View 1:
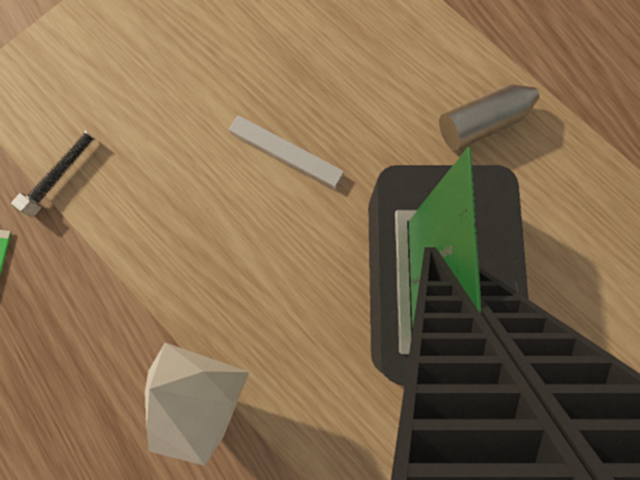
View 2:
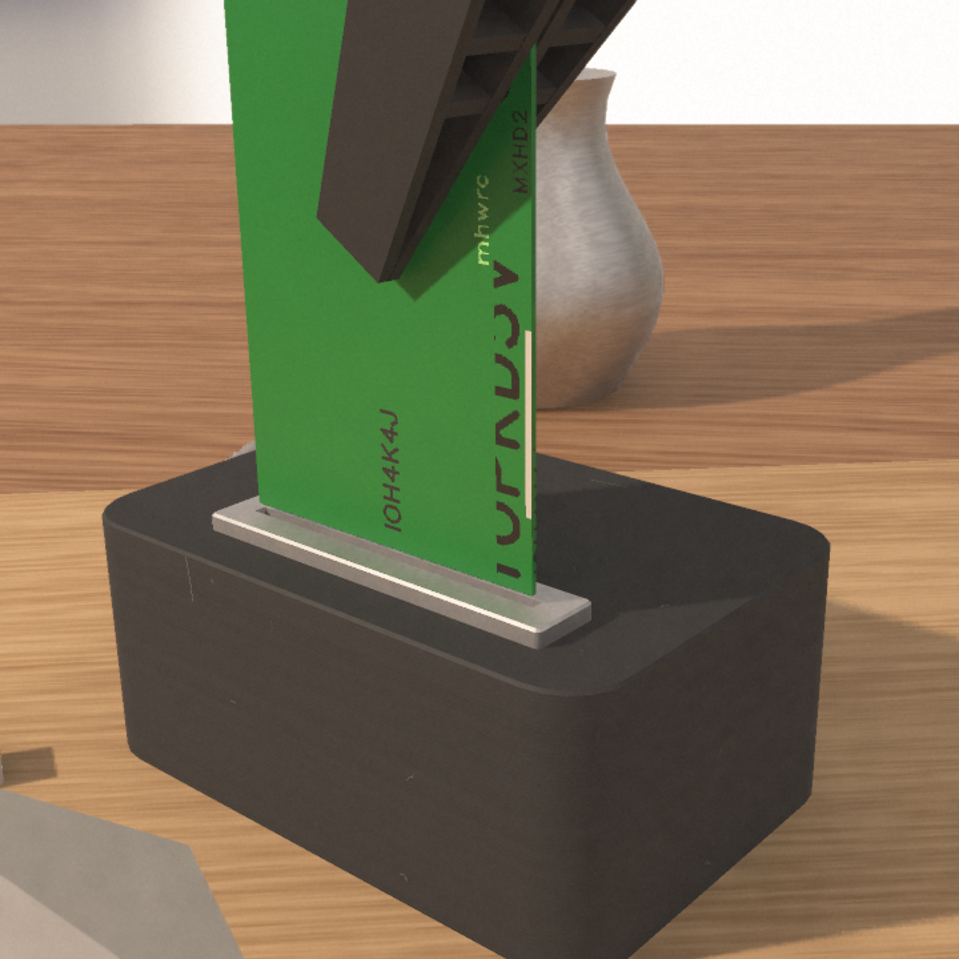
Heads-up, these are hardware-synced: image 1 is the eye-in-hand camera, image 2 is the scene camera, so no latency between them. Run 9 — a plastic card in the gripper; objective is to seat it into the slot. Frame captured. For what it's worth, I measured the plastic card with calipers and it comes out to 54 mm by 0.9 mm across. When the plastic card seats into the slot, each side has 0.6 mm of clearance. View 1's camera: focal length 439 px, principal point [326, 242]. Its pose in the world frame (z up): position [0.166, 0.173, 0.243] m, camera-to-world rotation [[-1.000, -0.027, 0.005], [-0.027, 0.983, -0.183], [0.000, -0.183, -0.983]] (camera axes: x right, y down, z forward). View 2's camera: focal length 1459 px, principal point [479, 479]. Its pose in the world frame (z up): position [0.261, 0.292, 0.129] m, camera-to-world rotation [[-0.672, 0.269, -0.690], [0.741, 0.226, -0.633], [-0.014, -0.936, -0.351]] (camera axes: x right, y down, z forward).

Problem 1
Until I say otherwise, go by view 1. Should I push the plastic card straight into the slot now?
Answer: Yes. It's lined up and straight, so slide it straight in.
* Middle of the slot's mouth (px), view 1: [411, 279]
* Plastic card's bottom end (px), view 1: [411, 279]
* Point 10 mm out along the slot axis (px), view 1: [415, 277]
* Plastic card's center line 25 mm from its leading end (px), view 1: [423, 273]
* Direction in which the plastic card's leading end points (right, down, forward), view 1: [0.00, 0.18, 0.98]
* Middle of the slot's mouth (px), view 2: [387, 553]
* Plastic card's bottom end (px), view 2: [387, 545]
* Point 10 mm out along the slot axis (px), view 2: [384, 488]
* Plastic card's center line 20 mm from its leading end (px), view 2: [381, 413]
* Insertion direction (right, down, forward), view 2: [0.01, 0.94, 0.35]
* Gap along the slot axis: 1 mm
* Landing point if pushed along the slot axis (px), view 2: [387, 553]
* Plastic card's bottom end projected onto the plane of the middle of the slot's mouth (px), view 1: [411, 279]
